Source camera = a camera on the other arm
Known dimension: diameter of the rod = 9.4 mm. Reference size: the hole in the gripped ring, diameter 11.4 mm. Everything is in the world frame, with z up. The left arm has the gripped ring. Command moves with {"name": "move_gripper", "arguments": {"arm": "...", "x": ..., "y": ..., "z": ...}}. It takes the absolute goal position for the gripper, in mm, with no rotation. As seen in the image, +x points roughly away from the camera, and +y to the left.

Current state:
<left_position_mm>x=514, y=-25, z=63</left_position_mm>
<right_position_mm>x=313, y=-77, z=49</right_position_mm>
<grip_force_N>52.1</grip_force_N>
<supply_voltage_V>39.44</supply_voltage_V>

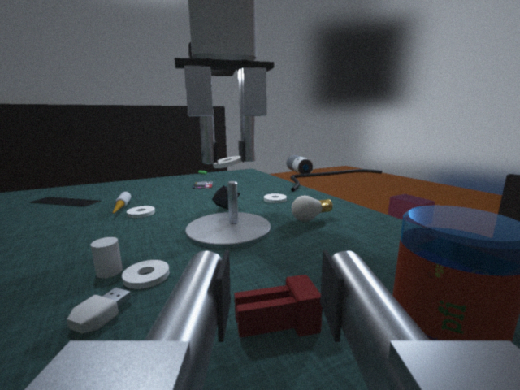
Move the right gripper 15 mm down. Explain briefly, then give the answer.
Now at x=313, y=-77, z=49
Move by x=0, y=0, z=-15
x: 313 + 0 = 313
y: -77 + 0 = -77
z: 49 - 15 = 34
Final answer: {"name": "move_gripper", "arguments": {"arm": "right", "x": 313, "y": -77, "z": 34}}
